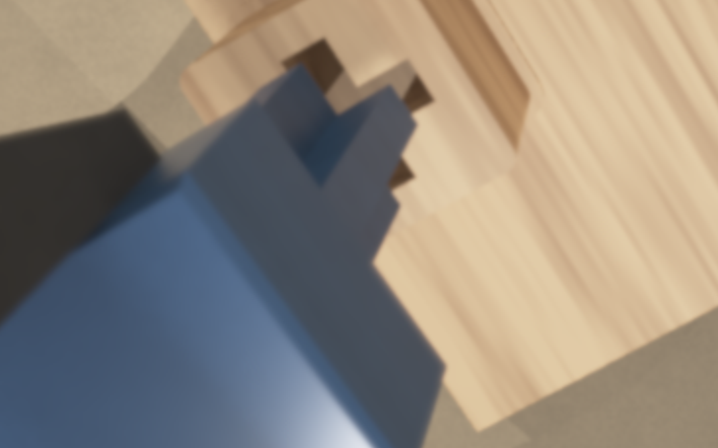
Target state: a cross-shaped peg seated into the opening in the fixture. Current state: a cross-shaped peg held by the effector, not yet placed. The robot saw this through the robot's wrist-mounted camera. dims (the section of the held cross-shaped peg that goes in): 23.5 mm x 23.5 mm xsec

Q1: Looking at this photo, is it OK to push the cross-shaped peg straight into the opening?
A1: Yes. It's lined up and straight, so push it straight in.

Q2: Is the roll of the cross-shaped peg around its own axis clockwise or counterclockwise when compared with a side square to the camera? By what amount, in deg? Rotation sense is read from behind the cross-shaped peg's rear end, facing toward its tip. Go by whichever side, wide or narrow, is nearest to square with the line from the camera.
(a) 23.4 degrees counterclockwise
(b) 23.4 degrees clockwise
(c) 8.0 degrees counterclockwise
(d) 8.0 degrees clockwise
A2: b
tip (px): (331, 147)
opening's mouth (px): (349, 120)
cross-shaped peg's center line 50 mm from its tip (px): (184, 360)
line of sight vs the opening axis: 24.3 degrees
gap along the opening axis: 9.5 mm
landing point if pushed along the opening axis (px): (347, 121)
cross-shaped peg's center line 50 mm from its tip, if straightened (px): (196, 353)
